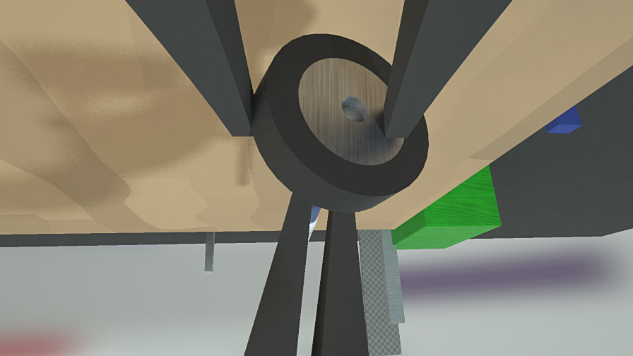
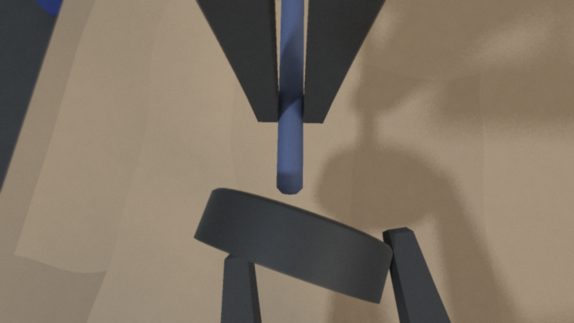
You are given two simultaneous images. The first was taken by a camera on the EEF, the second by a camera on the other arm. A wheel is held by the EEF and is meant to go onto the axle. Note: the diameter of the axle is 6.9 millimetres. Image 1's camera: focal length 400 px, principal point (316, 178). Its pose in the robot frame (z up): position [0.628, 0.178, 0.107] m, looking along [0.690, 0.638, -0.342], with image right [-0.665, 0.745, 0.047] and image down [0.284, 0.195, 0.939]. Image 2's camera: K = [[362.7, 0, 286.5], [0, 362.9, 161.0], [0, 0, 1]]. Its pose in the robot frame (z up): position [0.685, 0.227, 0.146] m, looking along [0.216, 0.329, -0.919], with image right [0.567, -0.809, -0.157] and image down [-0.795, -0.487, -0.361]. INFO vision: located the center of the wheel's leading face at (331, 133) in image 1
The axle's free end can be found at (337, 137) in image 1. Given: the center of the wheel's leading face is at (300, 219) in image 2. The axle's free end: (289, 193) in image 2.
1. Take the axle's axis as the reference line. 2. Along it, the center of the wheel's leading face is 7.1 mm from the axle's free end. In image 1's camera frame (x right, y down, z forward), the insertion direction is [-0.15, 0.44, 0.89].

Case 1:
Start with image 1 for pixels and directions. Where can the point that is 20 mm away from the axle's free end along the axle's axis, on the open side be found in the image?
(353, 93)
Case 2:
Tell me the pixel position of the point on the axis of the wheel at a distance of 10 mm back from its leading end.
(350, 113)
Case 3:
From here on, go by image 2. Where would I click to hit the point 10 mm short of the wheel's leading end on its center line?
(287, 260)
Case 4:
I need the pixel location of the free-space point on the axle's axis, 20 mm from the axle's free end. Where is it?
(288, 275)
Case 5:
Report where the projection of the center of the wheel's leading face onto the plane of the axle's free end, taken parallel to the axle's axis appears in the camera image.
(301, 190)
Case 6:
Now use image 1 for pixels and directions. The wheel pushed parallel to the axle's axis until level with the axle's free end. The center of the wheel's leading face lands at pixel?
(326, 146)
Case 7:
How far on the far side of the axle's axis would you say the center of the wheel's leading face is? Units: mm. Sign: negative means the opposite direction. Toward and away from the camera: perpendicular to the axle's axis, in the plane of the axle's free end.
-4.0
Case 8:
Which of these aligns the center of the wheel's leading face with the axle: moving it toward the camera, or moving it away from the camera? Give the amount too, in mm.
away, 4.0 mm
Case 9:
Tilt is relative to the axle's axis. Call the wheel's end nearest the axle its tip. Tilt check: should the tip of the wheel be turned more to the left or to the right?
right
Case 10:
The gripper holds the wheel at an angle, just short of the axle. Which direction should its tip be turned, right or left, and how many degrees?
Right, 17 degrees
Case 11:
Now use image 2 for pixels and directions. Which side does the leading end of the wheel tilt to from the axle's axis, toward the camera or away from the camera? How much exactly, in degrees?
toward, 1°
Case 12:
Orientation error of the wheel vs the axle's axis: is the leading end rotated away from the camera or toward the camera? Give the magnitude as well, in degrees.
toward, 1°
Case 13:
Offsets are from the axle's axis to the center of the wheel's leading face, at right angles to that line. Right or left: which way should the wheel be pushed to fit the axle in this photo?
It should be pushed to the left.
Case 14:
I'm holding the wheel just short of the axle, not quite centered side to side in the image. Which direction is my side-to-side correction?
Leftward.
